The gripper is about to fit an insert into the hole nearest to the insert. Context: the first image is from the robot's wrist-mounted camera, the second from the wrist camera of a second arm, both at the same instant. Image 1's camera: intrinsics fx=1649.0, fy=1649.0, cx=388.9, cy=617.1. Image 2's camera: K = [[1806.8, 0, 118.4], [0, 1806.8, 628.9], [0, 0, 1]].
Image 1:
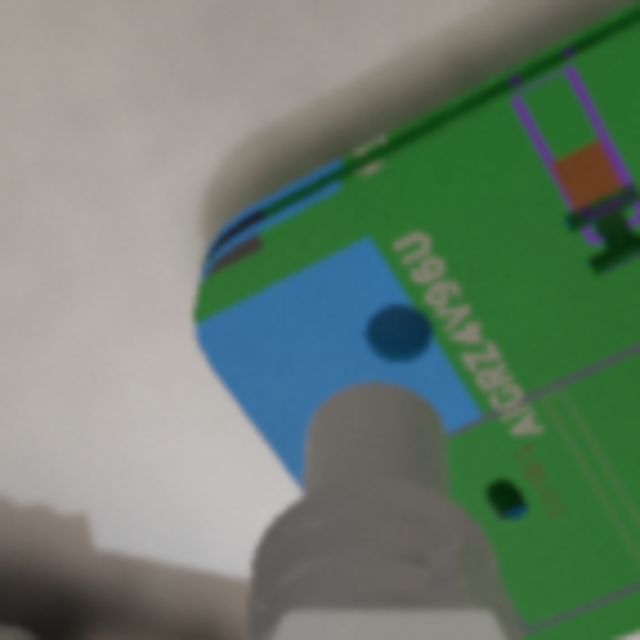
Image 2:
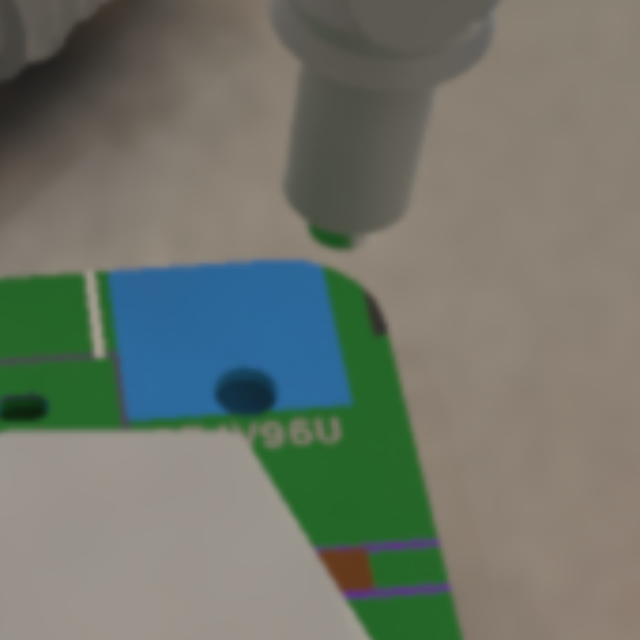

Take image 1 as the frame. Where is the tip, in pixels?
[376, 412]
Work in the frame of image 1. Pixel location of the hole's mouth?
[399, 334]
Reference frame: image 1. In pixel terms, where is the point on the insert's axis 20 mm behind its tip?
[375, 524]
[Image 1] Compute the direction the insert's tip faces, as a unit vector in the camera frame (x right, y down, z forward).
[0.00, -0.62, 0.79]
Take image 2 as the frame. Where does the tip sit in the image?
[340, 226]
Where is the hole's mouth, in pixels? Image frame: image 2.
[246, 392]
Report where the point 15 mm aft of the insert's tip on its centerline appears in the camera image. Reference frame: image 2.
[360, 122]
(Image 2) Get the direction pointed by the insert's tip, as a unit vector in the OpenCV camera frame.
[-0.03, 0.53, 0.85]
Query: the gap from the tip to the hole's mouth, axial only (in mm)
29.8
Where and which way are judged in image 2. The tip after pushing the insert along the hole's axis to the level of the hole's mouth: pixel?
[315, 402]
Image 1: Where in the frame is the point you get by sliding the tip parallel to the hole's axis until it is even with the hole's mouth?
[383, 270]
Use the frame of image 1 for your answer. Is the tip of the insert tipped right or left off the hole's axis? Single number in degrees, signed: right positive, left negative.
-1
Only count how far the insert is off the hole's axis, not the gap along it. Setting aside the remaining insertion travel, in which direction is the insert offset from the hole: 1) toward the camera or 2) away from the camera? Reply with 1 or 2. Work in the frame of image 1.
1
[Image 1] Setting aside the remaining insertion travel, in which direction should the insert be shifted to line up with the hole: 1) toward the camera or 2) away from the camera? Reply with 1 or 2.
2
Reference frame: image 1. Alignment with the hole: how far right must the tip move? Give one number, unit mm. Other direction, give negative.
2.2
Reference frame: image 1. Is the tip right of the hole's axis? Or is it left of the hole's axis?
left
